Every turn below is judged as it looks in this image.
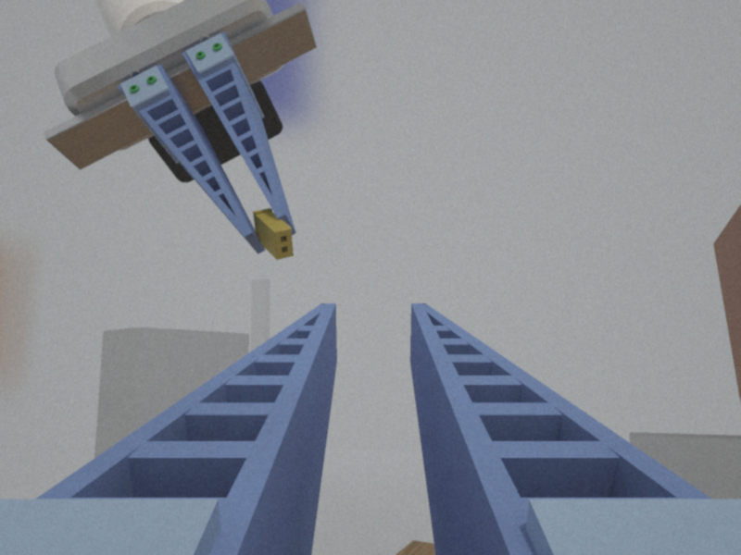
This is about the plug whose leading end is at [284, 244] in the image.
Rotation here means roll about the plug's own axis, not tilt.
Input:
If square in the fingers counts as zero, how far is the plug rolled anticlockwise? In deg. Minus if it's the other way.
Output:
-24
